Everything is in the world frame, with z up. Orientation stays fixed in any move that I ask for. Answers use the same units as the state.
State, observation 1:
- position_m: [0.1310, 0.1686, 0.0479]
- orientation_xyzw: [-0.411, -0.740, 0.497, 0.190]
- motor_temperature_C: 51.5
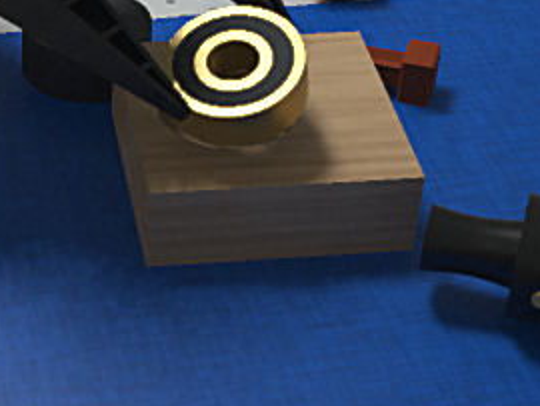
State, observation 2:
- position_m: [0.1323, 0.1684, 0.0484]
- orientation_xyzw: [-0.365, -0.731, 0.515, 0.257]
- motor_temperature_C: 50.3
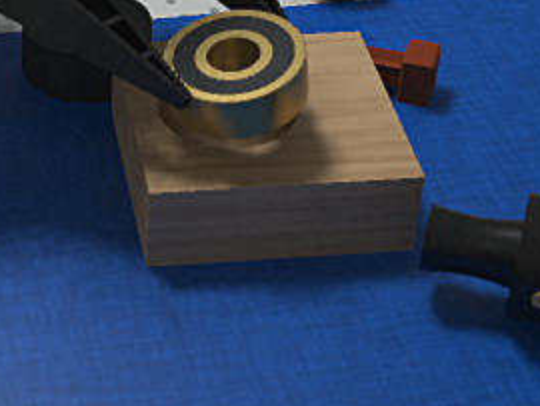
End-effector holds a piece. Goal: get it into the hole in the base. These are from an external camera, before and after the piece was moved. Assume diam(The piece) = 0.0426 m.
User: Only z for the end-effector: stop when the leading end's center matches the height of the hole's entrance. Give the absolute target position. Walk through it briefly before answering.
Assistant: Now at [0.1323, 0.1684, 0.0484]
Move by [0.0000, 0.0000, -0.0133]
x: 0.1323 + 0.0000 = 0.1323
y: 0.1684 + 0.0000 = 0.1684
z: 0.0484 - 0.0133 = 0.0351
=> [0.1323, 0.1684, 0.0351]

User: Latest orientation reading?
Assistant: [-0.365, -0.731, 0.515, 0.257]

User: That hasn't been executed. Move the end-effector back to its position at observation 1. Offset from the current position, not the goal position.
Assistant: [-0.0013, 0.0002, -0.0005]
